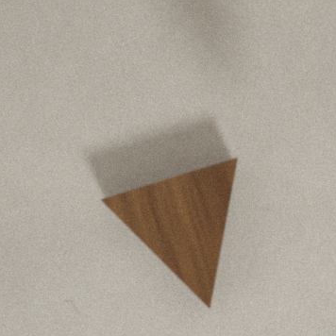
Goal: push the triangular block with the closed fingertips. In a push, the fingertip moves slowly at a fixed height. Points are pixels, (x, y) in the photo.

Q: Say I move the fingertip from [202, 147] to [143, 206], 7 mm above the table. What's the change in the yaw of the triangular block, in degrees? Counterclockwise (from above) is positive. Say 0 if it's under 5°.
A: 17
